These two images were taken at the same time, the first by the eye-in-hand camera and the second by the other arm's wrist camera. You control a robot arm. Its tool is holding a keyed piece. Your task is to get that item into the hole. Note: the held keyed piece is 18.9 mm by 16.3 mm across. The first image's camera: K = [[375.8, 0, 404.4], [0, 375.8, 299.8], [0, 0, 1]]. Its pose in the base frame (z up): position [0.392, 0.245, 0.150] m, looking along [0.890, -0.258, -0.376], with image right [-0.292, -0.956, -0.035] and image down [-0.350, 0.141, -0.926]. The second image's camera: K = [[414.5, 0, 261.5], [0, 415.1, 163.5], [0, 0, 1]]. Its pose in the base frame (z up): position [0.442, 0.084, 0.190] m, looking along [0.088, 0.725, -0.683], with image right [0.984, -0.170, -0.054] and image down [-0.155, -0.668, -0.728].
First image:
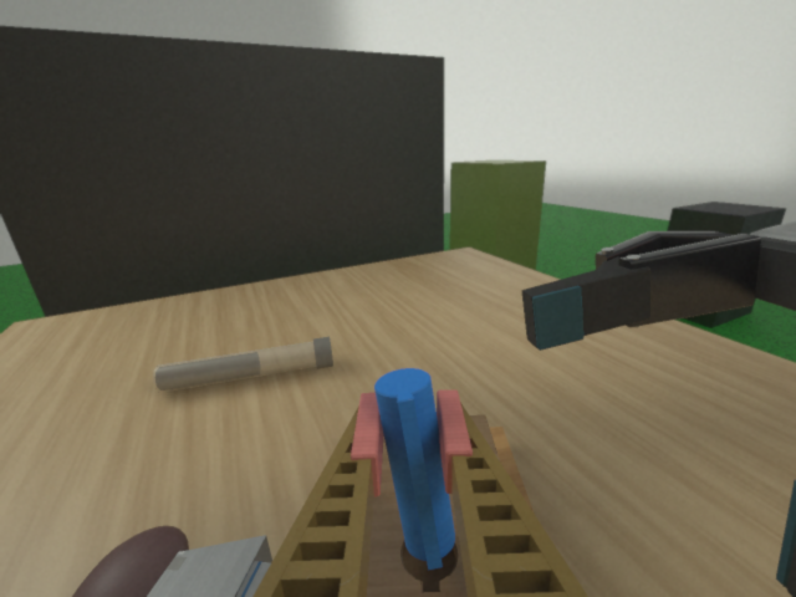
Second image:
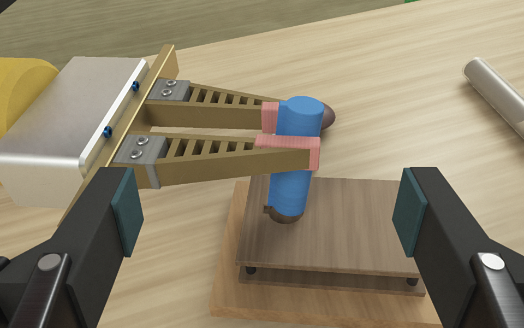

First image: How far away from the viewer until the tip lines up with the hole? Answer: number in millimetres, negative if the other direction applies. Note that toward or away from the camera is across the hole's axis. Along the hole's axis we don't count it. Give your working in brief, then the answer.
The first image: tip at (430, 538), hole at (429, 552)
The second image: tip at (289, 205), hole at (285, 209)
Let g be the gap along the axis, d the offset away from the first image's camera, and s the offset to the right in the first image
s ≈ 0.4 mm
In the first image it looks 3.9 mm out along the axis: 0.56 g + 0.83 d = 3.9
In the second image it looks 2.2 mm out along the axis: 0.65 g - 0.11 d - 0.75 s = 2.2
Solving: g = 4.2 mm, d = 1.9 mm
=> -1.9

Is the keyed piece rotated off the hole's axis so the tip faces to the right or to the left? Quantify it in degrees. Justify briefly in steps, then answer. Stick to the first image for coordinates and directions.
Tip at (430, 538)
50 mm back along its center line: (405, 400)
If it were straight, that would be at (428, 411)
The difference has a component of 22.9 px to the left
At about 3.58 px/mm, that's 22.9 / 3.58 = 6.4 mm
Its tail end leans asin(6.4 / 50) = 7° that way, so its tip points to the right
=> 7° right

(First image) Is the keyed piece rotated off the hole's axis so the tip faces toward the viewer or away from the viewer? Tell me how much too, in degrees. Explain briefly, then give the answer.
If it were straight, the keyed piece would be seen about 36° from end-on
It's seen about 43° from end-on
Its tail end leans 43 - 36 = 7° away from the viewer, so its tip points toward the viewer
=> 7° toward

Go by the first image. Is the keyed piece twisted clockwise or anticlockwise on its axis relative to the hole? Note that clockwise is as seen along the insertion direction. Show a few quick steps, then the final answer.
Across its tip, its midline runs from (405, 543) to (454, 533)
Matched to the hole, that would run from (405, 541) to (455, 535)
So it's rolled about 5° anticlockwise
=> anticlockwise
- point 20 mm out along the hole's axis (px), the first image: (428, 507)
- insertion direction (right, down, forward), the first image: [0.04, 0.93, 0.38]
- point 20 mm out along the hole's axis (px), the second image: (285, 181)
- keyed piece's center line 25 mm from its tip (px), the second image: (295, 165)
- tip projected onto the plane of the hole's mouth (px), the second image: (289, 210)
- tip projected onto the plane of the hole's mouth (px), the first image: (430, 547)
